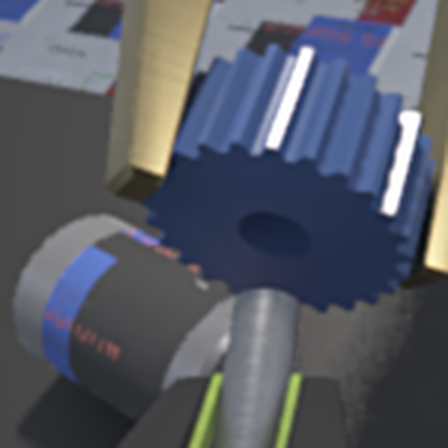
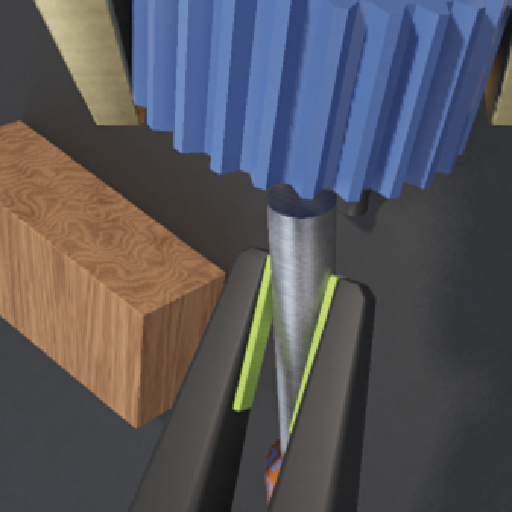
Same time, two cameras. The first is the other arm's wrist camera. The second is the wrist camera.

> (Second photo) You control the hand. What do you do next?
Tilt the held gear's tail end 10° to the left, pivoting on its leading end. Move the held gear 1.7 mm nearer to the camera. Then guide it straight on.
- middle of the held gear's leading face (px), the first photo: (275, 236)
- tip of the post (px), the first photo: (267, 305)
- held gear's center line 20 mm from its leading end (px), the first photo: (303, 154)
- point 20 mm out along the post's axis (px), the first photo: (280, 208)
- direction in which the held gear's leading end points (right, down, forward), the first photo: [-0.19, 0.76, -0.62]
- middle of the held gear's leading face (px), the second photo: (302, 100)
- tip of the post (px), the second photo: (301, 198)
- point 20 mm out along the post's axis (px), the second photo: (299, 70)
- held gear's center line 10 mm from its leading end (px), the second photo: (313, 29)
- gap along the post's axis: 14.9 mm
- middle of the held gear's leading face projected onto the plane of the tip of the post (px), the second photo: (303, 192)
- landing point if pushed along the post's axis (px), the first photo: (265, 309)
